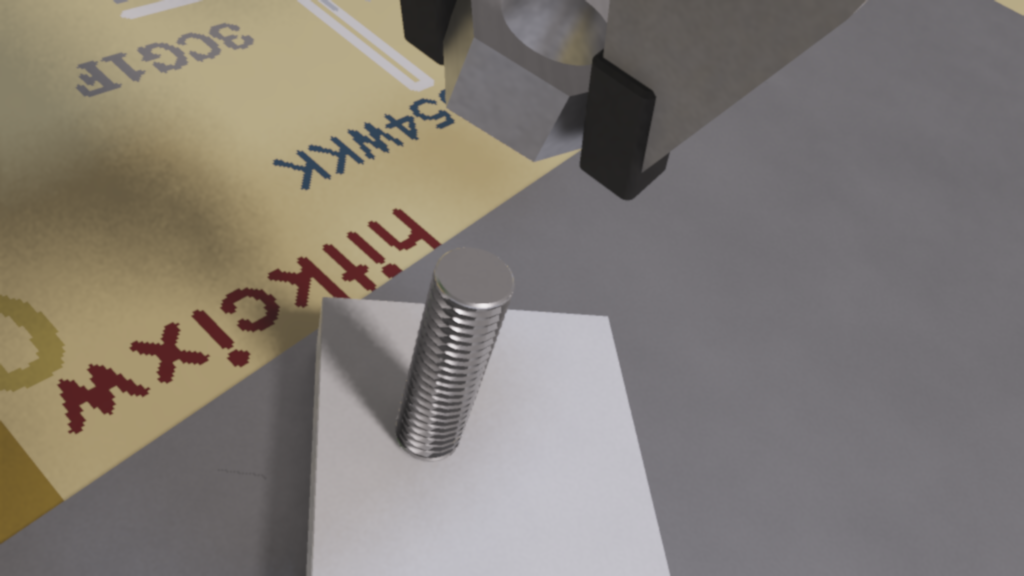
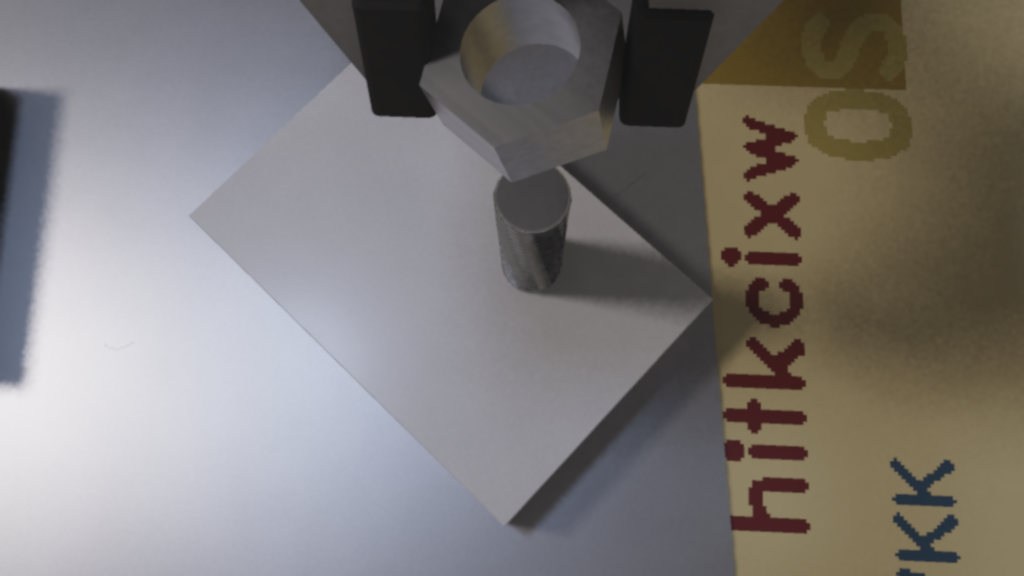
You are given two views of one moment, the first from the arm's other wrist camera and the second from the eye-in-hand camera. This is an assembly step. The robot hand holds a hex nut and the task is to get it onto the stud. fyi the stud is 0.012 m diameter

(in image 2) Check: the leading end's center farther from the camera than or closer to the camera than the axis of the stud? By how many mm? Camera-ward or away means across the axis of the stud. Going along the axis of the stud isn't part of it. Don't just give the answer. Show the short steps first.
Image 2: leading end at (534, 93), stud at (532, 195)
Image 1: leading end at (524, 91), stud at (475, 275)
Let g be the gap along the axis, d the offset away from image 2's camera, and s the offset to the right in image 2
s ≈ 0.0 mm
In image 2 it looks 11.6 mm out along the axis: 0.33 g + 0.95 d = 11.6
In image 1 it looks 21.8 mm out along the axis: 0.7 g - 0.61 d + 0.36 s = 21.8
Solving: g = 32.1 mm, d = 1.1 mm
Final answer: farther, 1.1 mm
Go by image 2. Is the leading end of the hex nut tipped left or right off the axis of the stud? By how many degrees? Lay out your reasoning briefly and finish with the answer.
Leading end at (534, 93)
10 mm back along its center line: (519, 49)
If it were straight, that would be at (535, 51)
The difference has a component of 15.7 px left
At about 9.65 px/mm, that's 15.7 / 9.65 = 1.6 mm
Its back end leans asin(1.6 / 10) = 9° that way, so its leading end points right
Final answer: right, 9 degrees
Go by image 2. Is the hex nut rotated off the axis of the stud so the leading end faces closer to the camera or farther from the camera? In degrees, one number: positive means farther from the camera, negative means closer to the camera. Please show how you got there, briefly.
Leading end at (534, 93)
10 mm back along its center line: (519, 49)
If it were straight, that would be at (535, 51)
The difference has a component of 1.8 px farther from the camera
At about 8.82 px/mm, that's 1.8 / 8.82 = 0.2 mm
Its back end leans asin(0.2 / 10) = 1° that way, so its leading end points closer to the camera
Final answer: -1
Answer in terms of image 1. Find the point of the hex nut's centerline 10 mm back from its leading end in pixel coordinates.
(557, 24)
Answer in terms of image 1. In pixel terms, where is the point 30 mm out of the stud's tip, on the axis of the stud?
(527, 102)
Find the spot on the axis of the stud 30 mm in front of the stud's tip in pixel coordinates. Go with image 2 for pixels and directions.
(534, 111)
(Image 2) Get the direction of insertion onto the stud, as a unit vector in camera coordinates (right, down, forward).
[0.02, 0.22, 0.97]
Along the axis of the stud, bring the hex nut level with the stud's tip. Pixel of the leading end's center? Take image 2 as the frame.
(532, 187)
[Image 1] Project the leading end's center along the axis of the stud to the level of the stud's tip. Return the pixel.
(469, 278)
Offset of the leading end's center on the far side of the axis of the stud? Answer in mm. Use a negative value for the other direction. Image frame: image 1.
-1.0
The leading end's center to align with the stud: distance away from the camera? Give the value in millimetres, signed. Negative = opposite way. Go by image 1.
1.0
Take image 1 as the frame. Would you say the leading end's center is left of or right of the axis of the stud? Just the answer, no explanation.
left
